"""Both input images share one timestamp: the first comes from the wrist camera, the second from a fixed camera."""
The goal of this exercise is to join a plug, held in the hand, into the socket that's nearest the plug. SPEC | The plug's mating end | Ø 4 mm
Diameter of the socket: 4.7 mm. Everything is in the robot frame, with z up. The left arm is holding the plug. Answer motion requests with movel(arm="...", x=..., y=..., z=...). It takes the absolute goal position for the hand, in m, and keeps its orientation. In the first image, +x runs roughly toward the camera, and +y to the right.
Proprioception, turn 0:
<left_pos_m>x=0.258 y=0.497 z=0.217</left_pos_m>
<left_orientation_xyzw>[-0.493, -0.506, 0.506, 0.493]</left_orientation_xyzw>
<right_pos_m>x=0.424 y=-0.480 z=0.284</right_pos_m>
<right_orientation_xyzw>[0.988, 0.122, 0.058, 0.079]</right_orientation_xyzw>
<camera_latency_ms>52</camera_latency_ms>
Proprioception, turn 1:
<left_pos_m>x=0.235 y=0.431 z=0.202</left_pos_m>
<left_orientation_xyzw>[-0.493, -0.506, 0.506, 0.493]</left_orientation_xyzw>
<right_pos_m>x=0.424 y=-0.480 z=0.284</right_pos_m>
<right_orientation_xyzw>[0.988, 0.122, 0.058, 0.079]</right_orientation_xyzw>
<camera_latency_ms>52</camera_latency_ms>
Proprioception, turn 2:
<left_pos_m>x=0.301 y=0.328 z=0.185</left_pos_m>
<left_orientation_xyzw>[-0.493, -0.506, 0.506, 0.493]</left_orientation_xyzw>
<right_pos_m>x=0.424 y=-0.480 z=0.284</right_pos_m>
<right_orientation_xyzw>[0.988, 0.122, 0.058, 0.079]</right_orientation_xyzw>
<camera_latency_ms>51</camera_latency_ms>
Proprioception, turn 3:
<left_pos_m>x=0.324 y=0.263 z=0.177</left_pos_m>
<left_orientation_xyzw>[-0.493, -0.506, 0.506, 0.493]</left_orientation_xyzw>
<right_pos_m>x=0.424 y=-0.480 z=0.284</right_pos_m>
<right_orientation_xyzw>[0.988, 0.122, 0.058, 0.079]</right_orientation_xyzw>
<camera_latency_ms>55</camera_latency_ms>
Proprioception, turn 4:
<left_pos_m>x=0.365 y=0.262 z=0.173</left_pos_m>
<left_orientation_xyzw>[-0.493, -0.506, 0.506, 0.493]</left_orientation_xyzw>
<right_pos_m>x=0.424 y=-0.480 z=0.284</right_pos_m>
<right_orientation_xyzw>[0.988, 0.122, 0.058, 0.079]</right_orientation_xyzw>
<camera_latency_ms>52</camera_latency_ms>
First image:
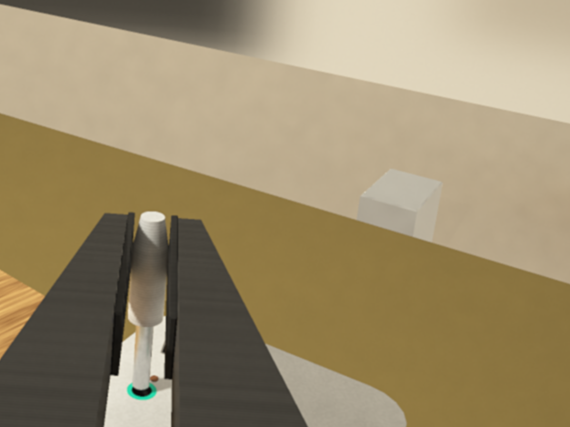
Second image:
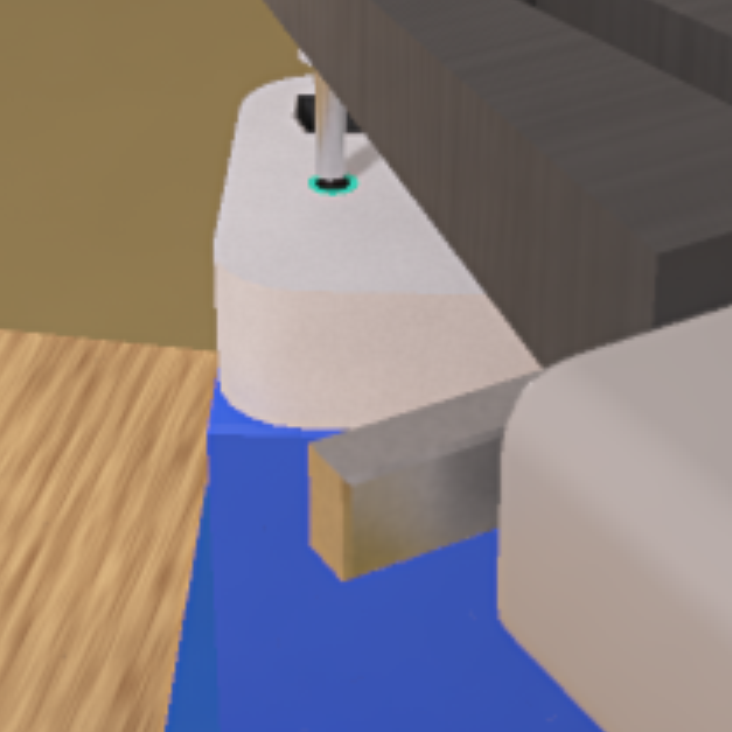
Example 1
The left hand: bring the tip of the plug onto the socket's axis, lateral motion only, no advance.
movel(arm="left", x=0.365, y=0.262, z=0.173)
